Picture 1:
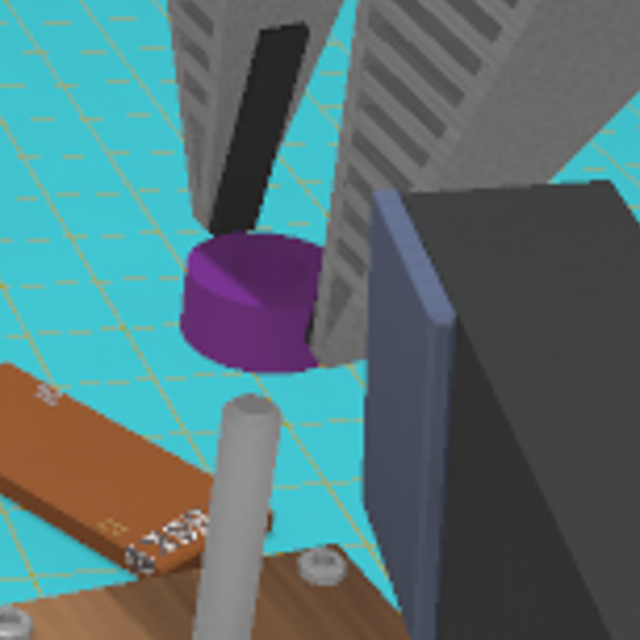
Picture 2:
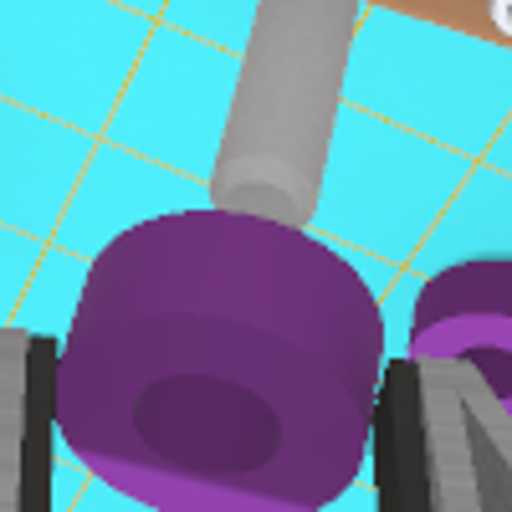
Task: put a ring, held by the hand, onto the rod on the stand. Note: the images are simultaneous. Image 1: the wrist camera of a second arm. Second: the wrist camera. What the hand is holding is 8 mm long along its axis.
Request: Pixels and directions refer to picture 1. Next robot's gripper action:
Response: It's lined up and straight, so push it straight on.
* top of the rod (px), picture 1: (253, 404)
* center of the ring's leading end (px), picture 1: (259, 335)
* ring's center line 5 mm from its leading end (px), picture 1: (265, 293)
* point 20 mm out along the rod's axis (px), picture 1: (276, 236)
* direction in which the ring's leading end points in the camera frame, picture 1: [-0.06, 0.86, 0.50]
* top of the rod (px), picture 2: (259, 209)
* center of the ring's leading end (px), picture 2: (233, 318)
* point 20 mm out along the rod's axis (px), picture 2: (194, 471)
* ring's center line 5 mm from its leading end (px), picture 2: (217, 385)
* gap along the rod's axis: 8.5 mm
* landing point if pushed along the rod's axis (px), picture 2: (259, 214)
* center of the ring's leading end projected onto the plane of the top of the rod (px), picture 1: (250, 405)
